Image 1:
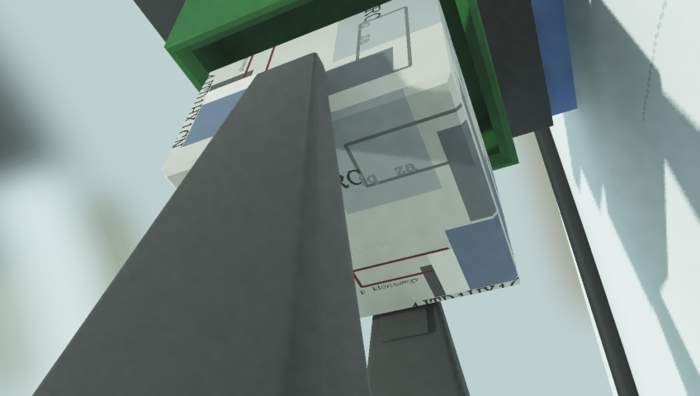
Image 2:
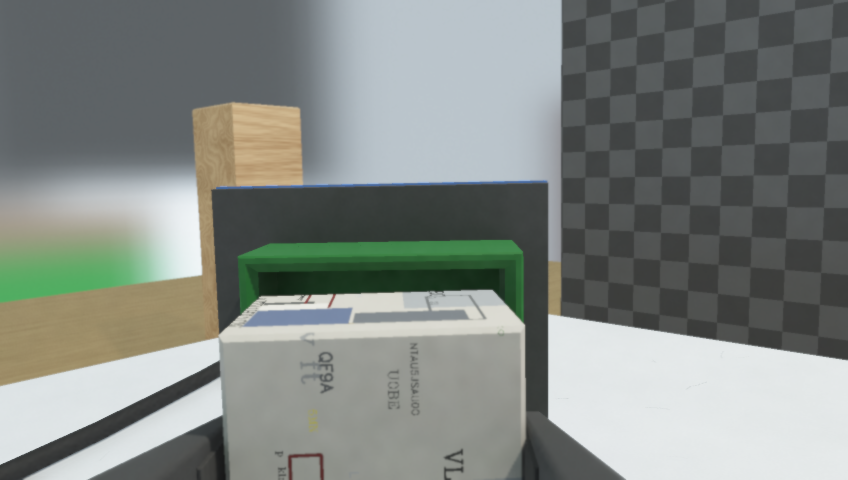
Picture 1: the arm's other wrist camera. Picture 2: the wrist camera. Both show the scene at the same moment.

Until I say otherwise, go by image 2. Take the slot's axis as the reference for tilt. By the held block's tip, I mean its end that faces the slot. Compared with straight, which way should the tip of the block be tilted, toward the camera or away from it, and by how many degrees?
Toward the camera, 2°

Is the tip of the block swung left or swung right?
It's swung left.

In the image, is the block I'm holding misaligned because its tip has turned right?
No

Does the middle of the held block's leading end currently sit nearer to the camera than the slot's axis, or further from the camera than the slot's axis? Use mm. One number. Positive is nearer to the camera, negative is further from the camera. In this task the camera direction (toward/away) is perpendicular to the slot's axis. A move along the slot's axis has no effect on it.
-0.4
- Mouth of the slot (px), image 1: (359, 112)
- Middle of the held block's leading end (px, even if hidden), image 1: (361, 125)
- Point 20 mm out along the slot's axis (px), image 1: (359, 177)
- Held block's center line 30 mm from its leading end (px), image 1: (355, 228)
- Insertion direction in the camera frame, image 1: [0.00, -0.73, 0.68]
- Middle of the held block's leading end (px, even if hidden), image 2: (380, 403)
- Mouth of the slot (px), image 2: (382, 393)
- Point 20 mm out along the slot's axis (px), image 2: (371, 433)
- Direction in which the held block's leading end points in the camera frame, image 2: [-0.06, -0.10, 0.99]
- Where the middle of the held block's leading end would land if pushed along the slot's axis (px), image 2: (382, 395)
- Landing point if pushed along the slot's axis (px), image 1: (361, 111)
